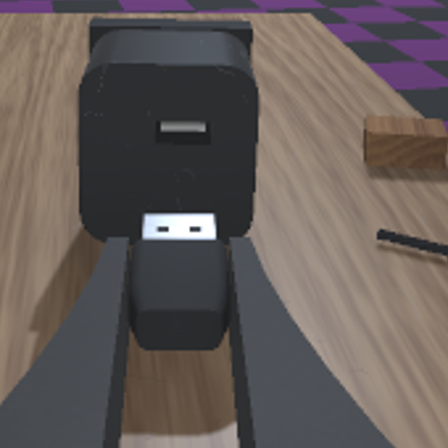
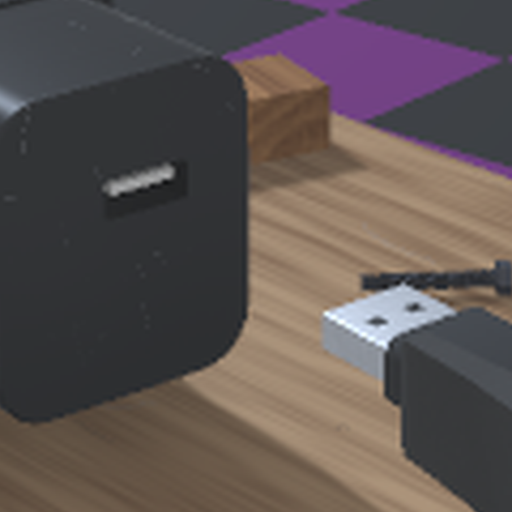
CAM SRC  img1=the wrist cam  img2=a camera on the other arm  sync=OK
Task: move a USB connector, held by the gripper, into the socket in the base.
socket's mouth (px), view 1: [183, 133]
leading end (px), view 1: [179, 225]
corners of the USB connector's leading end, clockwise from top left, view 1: [143, 213], [214, 213], [214, 237], [143, 237]
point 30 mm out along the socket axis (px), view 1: [183, 189]
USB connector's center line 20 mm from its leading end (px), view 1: [179, 285]
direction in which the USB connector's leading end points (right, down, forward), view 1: [0.00, -0.26, 0.97]
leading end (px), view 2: [362, 315]
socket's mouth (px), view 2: [146, 189]
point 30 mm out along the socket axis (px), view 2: [294, 268]
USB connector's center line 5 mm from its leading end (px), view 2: [391, 330]
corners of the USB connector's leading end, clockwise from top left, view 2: [320, 312], [404, 282], [403, 318], [321, 348]
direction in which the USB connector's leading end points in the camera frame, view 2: [-0.56, -0.37, 0.74]
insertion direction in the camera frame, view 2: [-0.56, -0.37, 0.74]
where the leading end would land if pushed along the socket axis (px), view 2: [140, 197]
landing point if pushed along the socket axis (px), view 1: [179, 136]
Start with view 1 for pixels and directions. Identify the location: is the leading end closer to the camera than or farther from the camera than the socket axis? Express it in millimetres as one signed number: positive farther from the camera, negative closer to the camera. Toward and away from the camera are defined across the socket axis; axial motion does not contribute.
0.8
